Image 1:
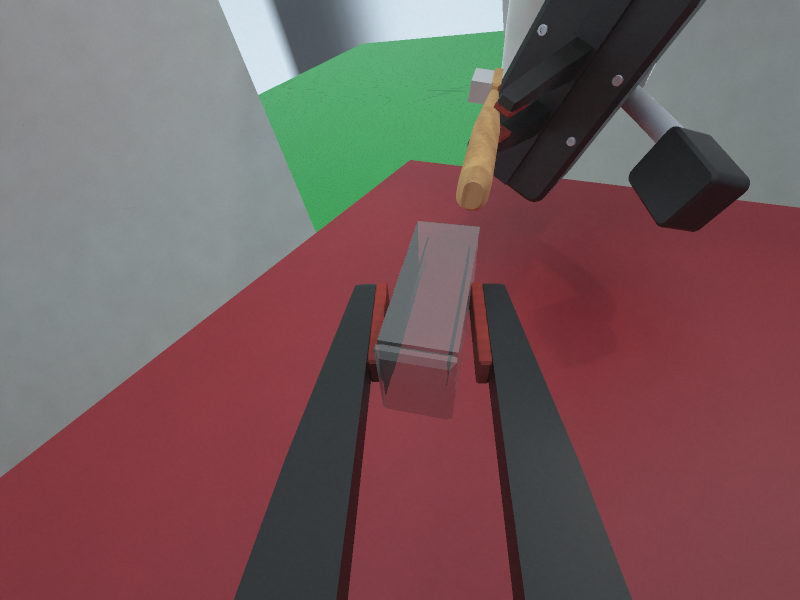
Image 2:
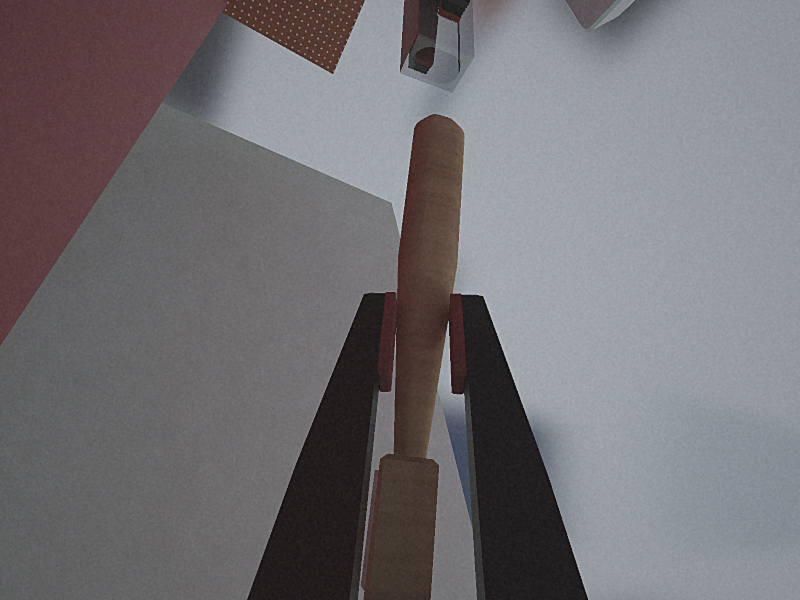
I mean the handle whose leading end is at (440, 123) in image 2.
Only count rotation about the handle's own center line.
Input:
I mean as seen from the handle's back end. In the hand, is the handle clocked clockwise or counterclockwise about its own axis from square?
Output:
Clockwise
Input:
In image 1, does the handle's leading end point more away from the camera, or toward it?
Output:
Toward
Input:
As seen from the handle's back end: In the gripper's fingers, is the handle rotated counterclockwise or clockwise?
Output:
Clockwise
